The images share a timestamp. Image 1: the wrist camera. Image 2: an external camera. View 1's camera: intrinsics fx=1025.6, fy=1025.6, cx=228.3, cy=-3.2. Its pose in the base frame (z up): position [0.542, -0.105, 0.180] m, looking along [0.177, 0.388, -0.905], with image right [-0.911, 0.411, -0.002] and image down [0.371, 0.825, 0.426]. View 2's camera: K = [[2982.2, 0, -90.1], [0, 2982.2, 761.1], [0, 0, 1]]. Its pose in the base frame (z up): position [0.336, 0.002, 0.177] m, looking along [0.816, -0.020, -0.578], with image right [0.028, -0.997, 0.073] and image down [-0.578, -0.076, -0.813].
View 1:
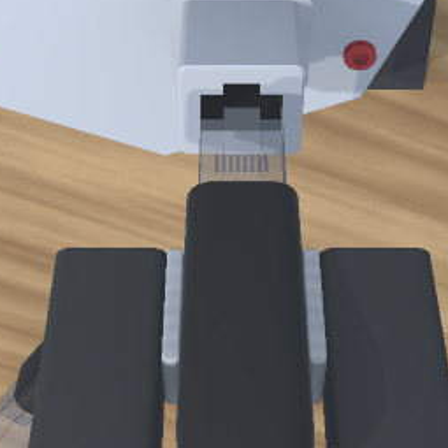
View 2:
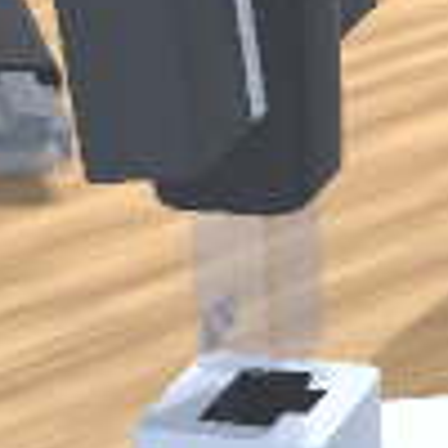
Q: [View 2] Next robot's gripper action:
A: It's lined up and straight, so push it straight in.
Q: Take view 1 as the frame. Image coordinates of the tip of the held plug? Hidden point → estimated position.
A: [241, 135]
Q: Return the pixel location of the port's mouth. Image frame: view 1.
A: [241, 113]
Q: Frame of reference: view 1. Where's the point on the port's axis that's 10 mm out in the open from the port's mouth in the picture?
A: [241, 162]
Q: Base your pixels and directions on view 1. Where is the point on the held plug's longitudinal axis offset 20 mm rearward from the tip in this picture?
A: [242, 245]
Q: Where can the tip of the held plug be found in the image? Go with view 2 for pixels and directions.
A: [256, 347]
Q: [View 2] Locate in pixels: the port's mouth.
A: [257, 396]
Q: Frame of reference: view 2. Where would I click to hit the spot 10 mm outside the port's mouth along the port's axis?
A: [252, 292]
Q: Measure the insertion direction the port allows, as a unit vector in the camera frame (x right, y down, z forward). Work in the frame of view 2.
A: [0.10, 0.86, 0.51]
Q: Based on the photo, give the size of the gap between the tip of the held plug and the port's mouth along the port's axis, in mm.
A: 4.8
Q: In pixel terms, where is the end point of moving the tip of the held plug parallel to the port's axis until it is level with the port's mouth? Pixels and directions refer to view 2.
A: [258, 396]
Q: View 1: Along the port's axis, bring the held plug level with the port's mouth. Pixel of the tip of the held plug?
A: [241, 112]
